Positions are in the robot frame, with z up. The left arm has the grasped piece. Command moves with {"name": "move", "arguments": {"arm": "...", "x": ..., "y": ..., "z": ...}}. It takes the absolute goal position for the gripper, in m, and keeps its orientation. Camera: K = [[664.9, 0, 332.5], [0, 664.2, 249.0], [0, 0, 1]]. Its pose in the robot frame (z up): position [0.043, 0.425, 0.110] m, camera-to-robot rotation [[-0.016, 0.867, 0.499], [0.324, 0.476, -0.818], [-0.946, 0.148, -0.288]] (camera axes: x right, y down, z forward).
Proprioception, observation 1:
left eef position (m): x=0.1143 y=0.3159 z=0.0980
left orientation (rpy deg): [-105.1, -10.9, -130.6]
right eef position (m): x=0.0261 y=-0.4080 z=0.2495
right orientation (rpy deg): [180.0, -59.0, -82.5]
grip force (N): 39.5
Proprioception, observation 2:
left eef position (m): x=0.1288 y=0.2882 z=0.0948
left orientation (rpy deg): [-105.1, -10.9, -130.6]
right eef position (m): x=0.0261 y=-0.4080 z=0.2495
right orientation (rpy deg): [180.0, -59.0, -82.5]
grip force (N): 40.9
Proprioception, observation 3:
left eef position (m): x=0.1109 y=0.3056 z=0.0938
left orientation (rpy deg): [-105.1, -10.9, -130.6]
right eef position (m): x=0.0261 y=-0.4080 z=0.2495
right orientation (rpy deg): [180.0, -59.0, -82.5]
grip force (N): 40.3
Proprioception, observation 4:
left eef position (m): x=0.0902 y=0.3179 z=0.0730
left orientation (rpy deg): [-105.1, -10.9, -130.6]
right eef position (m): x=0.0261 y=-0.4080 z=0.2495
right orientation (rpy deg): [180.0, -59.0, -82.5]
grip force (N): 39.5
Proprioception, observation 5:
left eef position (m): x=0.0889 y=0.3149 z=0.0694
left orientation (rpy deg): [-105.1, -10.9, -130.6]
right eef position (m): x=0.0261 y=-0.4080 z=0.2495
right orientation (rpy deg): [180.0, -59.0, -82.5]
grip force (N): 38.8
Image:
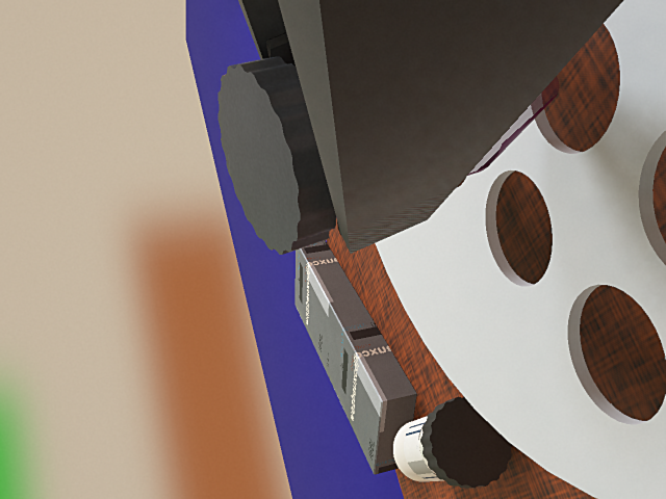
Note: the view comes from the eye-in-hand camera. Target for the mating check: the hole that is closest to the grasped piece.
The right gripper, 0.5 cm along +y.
{"name": "move", "arguments": {"arm": "right", "x": 0.0261, "y": -0.4030, "z": 0.2495}}

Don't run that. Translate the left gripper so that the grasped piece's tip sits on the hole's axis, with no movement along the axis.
{"name": "move", "arguments": {"arm": "left", "x": 0.0876, "y": 0.3189, "z": 0.0694}}
